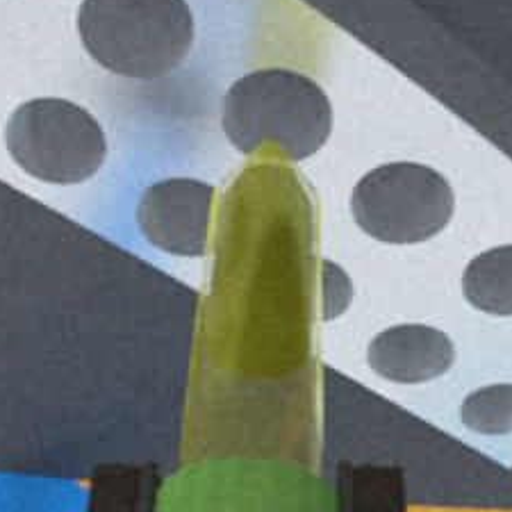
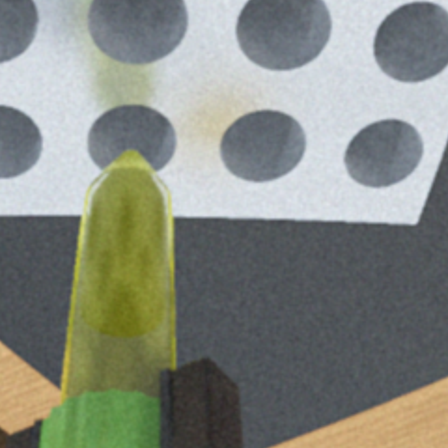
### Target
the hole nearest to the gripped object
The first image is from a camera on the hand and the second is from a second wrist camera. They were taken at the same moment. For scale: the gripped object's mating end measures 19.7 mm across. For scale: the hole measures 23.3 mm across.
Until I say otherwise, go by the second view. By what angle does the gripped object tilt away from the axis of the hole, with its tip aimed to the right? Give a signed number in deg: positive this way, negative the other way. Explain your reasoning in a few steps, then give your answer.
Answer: Tip at (130, 158)
50 mm back along its center line: (122, 306)
If it were straight, that would be at (137, 307)
The difference has a component of 14.5 px to the left
At about 5.23 px/mm, that's 14.5 / 5.23 = 2.8 mm
Its tail end leans asin(2.8 / 50) = 3° that way, so its tip points to the right
So: +3
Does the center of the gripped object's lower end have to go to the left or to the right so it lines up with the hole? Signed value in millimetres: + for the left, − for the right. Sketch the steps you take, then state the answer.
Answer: Tip at (130, 158), hole at (131, 143)
Gap along the axis ≈ 9.2 mm
Pushed straight in, it lands at (129, 137)
Its miss has a component of 1.6 px to the left
Scale that way ≈ 3.93 px/mm
Offset = 1.6 / 3.93 = 0.4 mm
So: -0.4
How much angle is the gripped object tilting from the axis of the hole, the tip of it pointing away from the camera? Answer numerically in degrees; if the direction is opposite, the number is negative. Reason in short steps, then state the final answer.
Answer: Tip at (130, 158)
50 mm back along its center line: (122, 306)
If it were straight, that would be at (137, 307)
The difference has a component of 1.3 px nearer to the camera
At about 3.6 px/mm, that's 1.3 / 3.6 = 0.4 mm
Its tail end leans asin(0.4 / 50) = 0° that way
So: 0
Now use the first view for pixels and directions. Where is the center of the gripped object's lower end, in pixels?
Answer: (270, 149)
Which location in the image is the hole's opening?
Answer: (276, 118)
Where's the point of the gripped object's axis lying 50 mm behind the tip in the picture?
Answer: (257, 342)
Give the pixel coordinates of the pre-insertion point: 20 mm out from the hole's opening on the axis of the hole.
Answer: (268, 174)
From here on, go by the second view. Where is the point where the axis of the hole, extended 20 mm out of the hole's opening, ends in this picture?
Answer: (134, 189)
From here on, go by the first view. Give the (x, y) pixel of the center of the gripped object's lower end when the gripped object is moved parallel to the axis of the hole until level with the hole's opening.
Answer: (274, 124)
